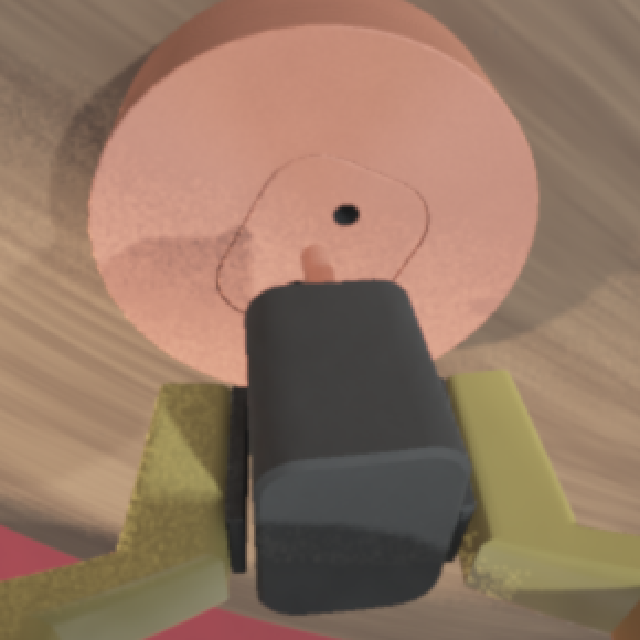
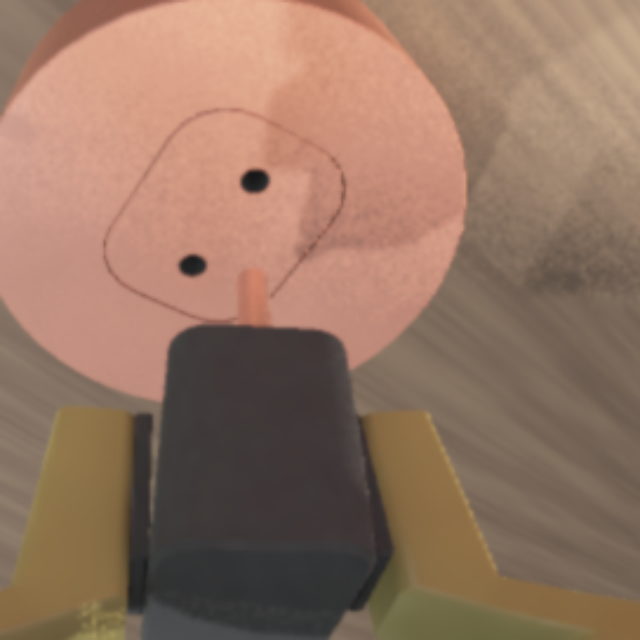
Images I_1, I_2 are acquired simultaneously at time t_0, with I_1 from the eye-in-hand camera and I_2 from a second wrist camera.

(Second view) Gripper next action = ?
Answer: Tilt the held workpiece's rear end 4 degrees right and 3 degrees towards the camera, pivoting on its tip. Roll it 26 degrees clockwise, as seen from its rear end. Shift the held workpiece 1.4 mm left and 5.3 mm towards the camera. Then push it straight in.

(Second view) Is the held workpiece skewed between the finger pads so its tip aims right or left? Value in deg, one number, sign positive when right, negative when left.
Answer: 3

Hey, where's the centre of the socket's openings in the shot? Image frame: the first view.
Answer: (321, 254)

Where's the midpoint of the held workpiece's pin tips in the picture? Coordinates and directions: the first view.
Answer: (313, 304)

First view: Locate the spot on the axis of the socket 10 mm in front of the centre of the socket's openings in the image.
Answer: (324, 290)

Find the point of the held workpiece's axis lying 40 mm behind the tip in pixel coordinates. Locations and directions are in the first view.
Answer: (350, 513)

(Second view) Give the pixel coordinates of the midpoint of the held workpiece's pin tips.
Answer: (244, 325)

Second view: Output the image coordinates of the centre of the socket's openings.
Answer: (223, 225)

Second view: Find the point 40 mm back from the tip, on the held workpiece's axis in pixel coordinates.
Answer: (247, 573)

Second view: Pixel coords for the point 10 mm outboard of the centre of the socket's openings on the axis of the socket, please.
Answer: (227, 261)

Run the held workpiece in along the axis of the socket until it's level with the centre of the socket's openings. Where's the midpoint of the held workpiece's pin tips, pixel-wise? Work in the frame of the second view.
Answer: (234, 249)

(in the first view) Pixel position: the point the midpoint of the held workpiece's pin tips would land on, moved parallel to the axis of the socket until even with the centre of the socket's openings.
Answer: (307, 233)

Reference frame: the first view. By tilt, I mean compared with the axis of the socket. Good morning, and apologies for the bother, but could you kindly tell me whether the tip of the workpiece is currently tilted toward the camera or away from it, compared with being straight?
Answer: Away

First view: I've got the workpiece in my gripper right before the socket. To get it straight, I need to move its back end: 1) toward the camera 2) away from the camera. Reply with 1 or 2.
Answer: 2
